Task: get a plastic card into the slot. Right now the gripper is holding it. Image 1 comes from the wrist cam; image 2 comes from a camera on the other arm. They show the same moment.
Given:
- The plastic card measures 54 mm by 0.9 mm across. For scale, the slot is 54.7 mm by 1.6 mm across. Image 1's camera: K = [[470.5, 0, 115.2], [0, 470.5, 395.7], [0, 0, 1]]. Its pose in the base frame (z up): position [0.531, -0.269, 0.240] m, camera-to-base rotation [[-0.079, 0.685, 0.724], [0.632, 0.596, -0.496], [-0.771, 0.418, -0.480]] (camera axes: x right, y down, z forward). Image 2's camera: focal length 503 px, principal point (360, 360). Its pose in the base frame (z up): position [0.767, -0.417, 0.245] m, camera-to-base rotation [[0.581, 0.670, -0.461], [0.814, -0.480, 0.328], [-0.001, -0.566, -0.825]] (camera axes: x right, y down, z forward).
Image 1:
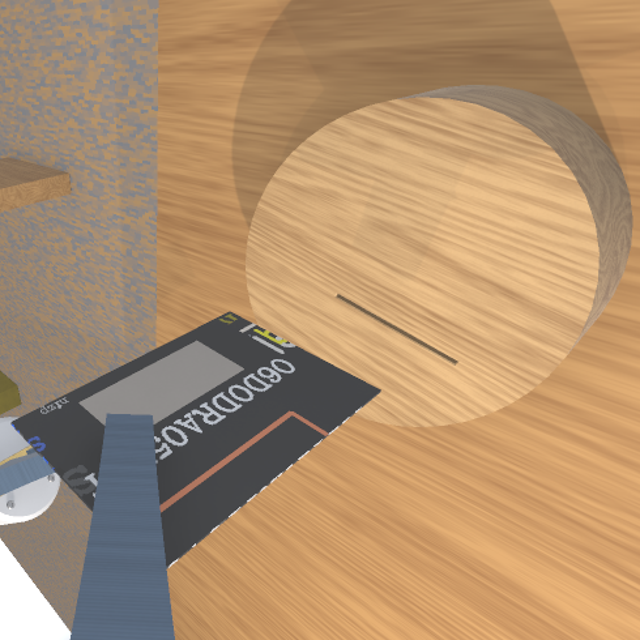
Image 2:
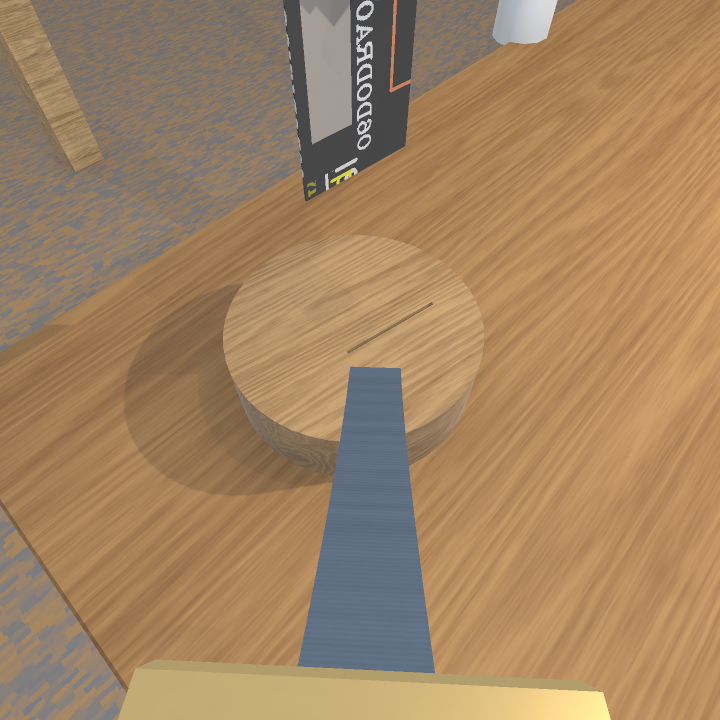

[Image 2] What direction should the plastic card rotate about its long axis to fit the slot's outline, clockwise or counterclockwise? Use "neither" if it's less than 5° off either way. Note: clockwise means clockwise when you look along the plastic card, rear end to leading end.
Clockwise

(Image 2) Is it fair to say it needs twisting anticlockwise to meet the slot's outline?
No

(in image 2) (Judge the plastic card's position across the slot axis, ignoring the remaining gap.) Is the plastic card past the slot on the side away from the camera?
Yes

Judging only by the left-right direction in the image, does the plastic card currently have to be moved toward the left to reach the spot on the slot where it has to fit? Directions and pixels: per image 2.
No

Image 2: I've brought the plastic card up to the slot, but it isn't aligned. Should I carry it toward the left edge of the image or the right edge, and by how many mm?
The right edge, 17.5 mm
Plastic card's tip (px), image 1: (297, 347)
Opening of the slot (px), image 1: (391, 326)
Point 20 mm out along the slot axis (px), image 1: (367, 344)
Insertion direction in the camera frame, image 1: [0.77, -0.42, 0.48]
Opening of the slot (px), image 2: (391, 326)
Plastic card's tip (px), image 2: (357, 172)
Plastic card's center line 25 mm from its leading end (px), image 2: (357, 112)
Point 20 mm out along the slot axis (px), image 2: (393, 300)
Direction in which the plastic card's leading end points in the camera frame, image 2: [0.00, 0.57, 0.82]
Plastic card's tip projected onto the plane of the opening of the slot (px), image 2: (358, 300)
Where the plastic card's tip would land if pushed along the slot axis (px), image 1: (414, 273)
